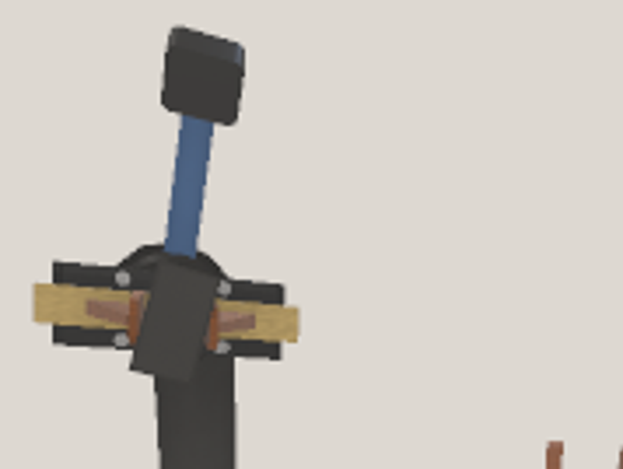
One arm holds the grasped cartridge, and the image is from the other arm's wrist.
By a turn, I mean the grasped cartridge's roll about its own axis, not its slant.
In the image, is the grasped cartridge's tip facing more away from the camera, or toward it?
Toward
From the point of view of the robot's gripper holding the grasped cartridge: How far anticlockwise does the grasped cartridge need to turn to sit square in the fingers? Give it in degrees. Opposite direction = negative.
-13
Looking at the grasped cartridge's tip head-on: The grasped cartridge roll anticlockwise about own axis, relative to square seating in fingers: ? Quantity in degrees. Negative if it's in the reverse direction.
-13
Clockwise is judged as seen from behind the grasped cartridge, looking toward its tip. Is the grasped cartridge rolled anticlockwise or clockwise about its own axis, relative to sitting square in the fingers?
Anticlockwise
